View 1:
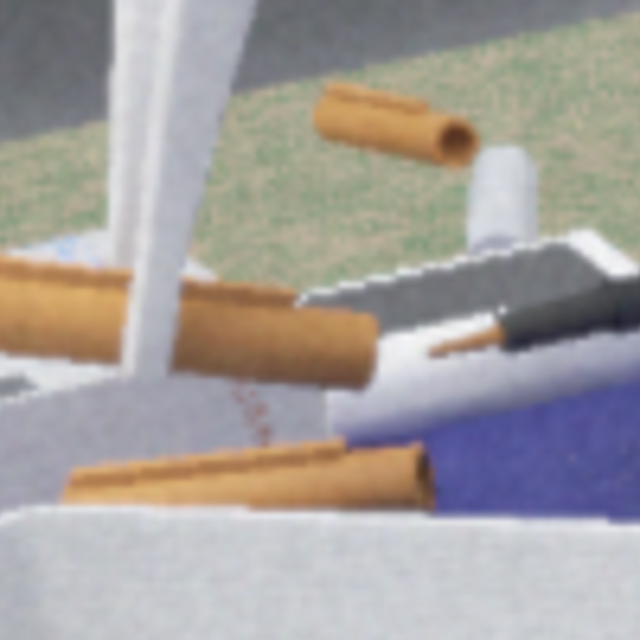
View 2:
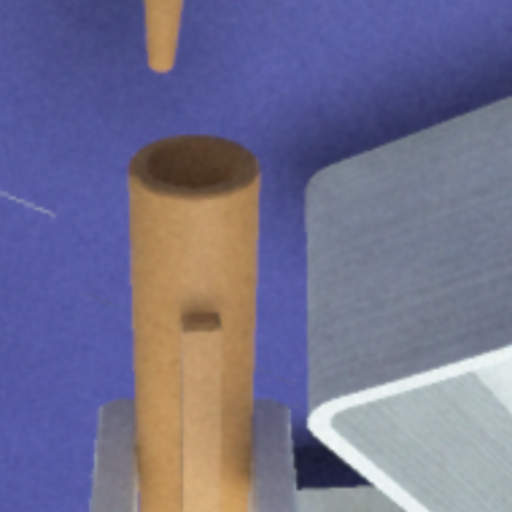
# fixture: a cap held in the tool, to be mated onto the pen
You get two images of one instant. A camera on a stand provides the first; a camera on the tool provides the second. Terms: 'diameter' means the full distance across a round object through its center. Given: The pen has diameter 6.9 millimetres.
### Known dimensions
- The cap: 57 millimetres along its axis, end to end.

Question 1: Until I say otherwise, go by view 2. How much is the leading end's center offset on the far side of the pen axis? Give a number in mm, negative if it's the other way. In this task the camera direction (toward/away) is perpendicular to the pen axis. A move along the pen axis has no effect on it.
-2.8
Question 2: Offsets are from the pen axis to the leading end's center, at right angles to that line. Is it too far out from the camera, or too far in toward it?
Too far in toward the camera, 2.8 mm.
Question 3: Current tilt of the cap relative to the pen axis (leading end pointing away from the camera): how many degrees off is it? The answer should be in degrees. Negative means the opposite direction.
21
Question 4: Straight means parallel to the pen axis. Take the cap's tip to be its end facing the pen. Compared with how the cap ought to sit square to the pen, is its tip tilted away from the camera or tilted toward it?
Away from the camera
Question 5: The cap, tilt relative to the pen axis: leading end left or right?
Left
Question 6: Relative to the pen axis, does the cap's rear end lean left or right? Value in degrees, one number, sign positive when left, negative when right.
-3
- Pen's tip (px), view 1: (427, 353)
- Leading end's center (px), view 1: (367, 353)
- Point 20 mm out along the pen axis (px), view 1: (289, 387)
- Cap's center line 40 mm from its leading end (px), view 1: (82, 323)
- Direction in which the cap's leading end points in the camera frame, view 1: [0.84, 0.06, 0.55]
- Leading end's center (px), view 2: (194, 163)
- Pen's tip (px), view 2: (160, 62)
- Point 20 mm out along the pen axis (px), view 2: (154, 214)
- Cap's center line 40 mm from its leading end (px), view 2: (194, 507)
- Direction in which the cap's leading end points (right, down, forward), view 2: [0.00, -0.90, -0.43]
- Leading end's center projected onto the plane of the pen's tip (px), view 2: (199, 90)
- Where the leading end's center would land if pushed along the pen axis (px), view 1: (429, 338)
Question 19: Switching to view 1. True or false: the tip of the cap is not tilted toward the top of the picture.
True
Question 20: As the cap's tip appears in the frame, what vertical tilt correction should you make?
Tip tilted up
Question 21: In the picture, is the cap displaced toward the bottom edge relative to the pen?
No
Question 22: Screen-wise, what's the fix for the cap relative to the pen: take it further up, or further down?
Take it further down on the screen.
